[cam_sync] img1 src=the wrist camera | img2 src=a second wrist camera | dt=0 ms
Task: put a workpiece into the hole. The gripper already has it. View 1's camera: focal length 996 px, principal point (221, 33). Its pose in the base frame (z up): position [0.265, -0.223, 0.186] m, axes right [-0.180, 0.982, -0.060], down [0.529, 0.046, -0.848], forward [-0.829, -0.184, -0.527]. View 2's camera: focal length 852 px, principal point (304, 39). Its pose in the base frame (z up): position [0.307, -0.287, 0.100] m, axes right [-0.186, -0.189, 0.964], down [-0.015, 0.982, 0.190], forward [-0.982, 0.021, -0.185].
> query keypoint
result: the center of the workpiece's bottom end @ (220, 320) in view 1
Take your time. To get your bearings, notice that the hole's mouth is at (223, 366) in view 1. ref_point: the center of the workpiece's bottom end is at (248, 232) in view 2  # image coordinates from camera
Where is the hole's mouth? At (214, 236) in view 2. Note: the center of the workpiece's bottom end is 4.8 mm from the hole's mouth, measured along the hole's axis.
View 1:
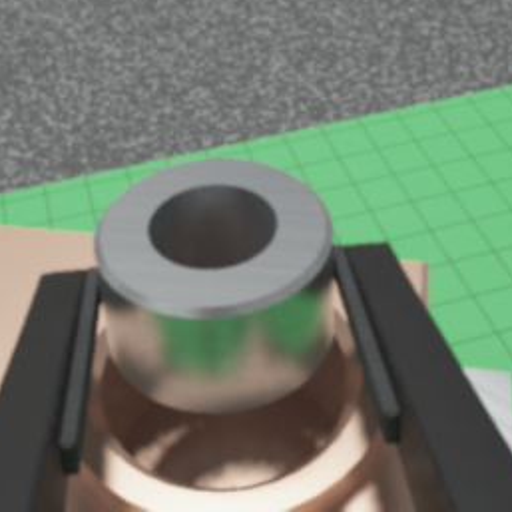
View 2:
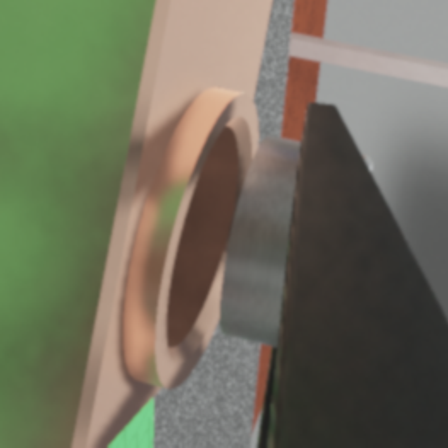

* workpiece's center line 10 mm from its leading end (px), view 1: (216, 270)
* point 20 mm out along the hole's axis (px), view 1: (214, 269)
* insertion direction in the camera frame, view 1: [0.06, 0.85, 0.53]
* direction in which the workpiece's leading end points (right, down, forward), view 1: [0.06, 0.87, 0.49]
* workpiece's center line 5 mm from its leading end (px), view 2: (276, 239)
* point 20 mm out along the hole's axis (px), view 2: (328, 264)
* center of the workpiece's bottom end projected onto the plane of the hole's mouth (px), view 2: (222, 226)
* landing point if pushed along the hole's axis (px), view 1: (222, 342)

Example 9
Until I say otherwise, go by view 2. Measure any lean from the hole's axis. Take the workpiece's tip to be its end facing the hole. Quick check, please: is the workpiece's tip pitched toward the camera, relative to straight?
Yes

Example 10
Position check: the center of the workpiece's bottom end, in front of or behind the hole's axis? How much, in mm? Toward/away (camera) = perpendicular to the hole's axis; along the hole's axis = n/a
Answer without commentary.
4.0 mm behind

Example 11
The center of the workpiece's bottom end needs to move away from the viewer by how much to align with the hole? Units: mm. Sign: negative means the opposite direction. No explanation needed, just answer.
-4.0

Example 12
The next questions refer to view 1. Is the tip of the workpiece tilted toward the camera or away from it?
toward
